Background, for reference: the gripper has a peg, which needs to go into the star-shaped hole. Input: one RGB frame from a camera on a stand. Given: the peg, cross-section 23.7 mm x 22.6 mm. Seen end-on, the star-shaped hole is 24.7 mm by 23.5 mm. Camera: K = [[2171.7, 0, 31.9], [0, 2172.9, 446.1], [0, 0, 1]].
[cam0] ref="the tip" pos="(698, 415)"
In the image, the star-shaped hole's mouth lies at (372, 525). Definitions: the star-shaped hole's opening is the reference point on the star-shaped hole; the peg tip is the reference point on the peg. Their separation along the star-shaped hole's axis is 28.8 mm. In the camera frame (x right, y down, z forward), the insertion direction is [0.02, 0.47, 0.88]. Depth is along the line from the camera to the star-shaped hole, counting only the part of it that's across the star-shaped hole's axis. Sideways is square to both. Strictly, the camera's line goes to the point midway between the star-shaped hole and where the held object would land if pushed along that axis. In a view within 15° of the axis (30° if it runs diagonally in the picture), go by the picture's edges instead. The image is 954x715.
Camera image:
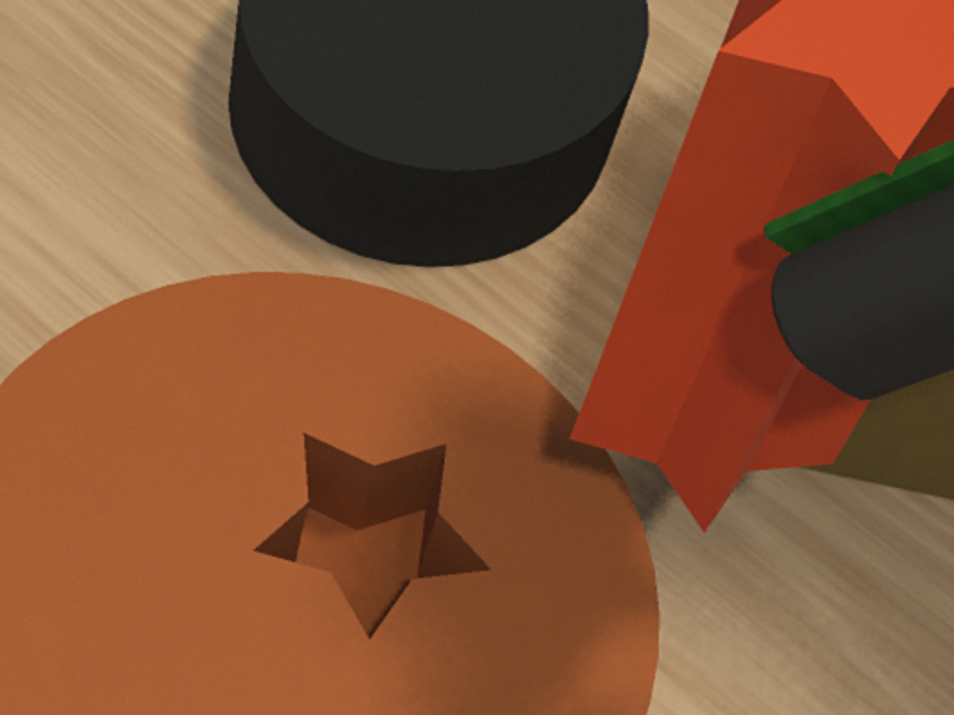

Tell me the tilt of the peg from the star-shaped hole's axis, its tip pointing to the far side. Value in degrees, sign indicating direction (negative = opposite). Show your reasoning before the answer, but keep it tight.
If it were straight, the peg would be seen about 33° from end-on
It's seen about 36° from end-on
Its top leans 36 - 33 = 3° to the far side, so its tip points to the near side
Answer: -3
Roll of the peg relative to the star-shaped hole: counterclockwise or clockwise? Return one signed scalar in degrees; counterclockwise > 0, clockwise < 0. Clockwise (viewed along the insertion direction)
-1
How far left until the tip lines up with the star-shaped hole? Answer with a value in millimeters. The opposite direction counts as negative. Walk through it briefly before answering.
Tip at (698, 415), star-shaped hole at (372, 525)
Gap along the axis ≈ 28.8 mm
Pushed straight in, it lands at (628, 550)
Its miss has a component of 246.9 px right
Scale that way ≈ 9.8 px/mm
Offset = 246.9 / 9.8 = 25.2 mm
Answer: 25.2
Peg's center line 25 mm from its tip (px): (774, 255)
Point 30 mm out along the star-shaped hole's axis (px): (412, 382)
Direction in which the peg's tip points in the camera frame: [0.01, 0.52, 0.86]
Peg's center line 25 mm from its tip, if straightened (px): (776, 268)
